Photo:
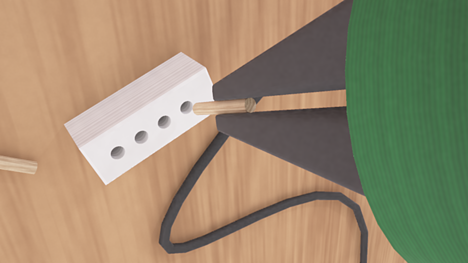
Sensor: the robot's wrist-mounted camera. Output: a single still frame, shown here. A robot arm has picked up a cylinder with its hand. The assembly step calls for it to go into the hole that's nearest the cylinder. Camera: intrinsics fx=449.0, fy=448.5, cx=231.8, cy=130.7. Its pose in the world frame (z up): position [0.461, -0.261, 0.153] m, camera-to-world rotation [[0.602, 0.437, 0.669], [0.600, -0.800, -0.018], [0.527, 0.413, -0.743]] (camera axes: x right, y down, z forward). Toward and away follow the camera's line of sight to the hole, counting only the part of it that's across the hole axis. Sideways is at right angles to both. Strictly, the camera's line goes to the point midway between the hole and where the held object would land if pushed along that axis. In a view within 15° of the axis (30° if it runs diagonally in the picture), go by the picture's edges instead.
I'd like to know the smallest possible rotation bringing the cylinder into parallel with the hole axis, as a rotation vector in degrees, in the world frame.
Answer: [22, 10, 0]
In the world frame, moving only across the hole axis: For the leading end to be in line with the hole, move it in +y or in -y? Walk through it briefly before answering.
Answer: Move down in the image ≈ 2.2 mm, along [-0.05, -1.00, 0.00]
Move away from the camera ≈ 0.8 mm, along [1.00, -0.05, 0.00]
y: 2.2 × -1.0 + 0.8 × -0.05 = -2.2 mm
Answer: -y
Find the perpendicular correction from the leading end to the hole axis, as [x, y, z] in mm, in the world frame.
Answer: [0.7, -2.2, 0.0]
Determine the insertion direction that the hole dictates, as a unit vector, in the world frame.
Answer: [0.00, 0.00, -1.00]
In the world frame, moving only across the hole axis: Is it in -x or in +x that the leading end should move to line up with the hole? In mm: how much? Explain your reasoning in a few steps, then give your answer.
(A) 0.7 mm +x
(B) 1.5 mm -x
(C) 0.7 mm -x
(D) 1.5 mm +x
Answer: Move down in the image ≈ 2.2 mm, along [-0.05, -1.00, 0.00]
Move away from the camera ≈ 0.8 mm, along [1.00, -0.05, 0.00]
x: 2.2 × -0.05 + 0.8 × 1.0 = 0.7 mm
Answer: A
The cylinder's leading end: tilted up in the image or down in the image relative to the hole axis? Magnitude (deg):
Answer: 22° down
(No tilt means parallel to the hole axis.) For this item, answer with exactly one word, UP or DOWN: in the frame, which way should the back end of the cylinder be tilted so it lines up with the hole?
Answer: DOWN
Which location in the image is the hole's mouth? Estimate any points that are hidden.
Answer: (186, 107)
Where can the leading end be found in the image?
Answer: (197, 108)
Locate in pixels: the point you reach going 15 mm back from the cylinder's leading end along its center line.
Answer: (223, 107)
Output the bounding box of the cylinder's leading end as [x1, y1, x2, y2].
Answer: [192, 102, 203, 115]
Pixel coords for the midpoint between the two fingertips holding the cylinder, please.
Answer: (219, 107)
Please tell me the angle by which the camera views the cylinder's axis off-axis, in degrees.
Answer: 33
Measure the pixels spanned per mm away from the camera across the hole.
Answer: 2.3
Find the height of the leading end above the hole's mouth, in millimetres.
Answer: 6.8
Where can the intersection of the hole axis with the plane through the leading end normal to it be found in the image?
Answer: (195, 114)
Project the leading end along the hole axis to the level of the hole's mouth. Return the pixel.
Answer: (189, 101)
